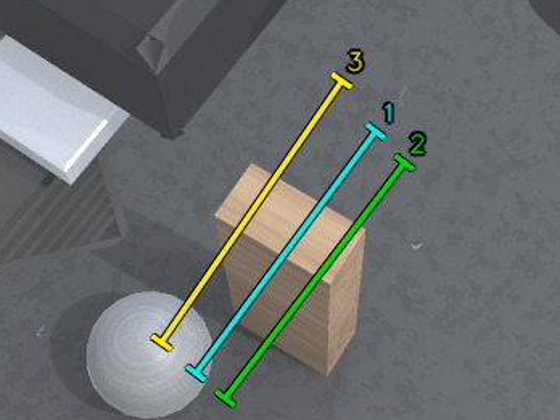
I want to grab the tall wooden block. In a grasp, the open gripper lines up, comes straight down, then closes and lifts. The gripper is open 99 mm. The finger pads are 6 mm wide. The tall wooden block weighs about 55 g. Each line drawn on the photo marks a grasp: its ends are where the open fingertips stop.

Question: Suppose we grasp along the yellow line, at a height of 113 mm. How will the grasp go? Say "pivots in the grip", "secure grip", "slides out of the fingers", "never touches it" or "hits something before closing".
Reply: never touches it
